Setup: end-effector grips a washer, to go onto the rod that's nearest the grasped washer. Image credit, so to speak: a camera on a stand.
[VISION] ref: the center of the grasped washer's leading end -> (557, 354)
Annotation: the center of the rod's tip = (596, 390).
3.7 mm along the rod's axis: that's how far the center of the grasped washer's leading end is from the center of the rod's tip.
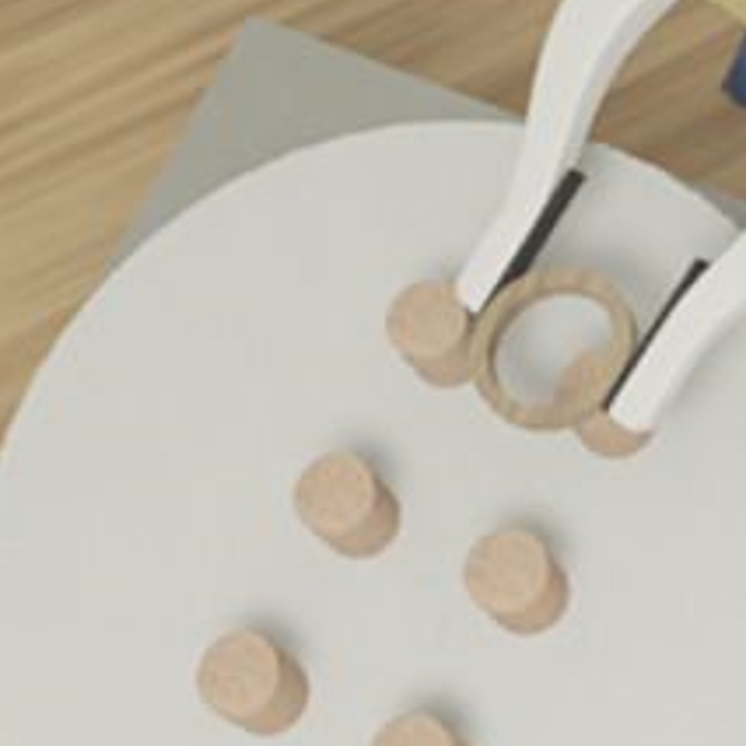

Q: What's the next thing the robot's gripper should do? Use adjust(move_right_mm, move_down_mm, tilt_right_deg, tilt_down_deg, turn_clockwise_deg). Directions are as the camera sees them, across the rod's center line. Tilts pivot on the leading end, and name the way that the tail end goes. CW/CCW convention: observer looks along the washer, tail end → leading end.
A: adjust(6.3, 5.8, 6, 5, 0)
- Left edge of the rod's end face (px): (554, 393)
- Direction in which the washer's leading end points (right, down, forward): [0.30, 0.42, 0.86]
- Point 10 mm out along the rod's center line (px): (583, 371)
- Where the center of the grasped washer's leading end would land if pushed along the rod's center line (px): (562, 361)
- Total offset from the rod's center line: 8.5 mm
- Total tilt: 8°
